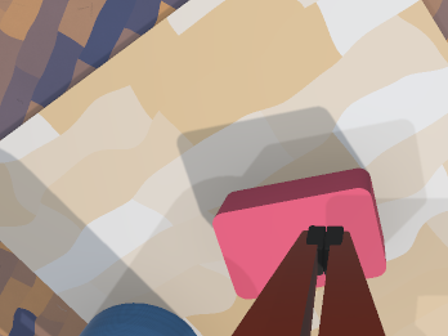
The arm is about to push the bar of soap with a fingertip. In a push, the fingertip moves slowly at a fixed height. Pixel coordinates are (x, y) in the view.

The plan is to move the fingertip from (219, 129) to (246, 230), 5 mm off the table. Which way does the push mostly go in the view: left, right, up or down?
down

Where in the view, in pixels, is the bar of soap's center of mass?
(303, 233)

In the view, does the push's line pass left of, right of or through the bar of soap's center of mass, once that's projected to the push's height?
Left of it

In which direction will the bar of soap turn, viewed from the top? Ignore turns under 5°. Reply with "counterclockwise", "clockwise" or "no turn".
counterclockwise
